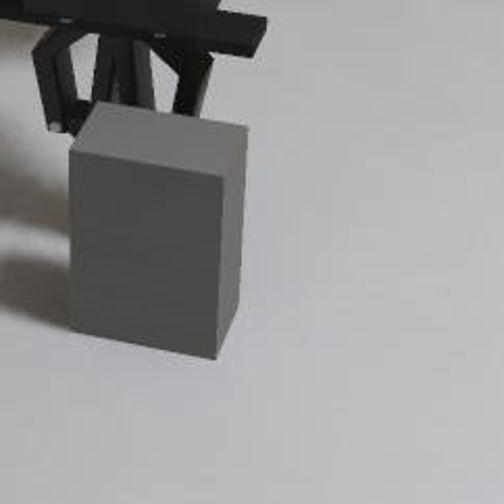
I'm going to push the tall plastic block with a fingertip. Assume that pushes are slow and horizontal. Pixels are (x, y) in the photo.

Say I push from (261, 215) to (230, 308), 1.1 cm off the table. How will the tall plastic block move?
It slides, and turns clockwise by about 15° (seen from above).
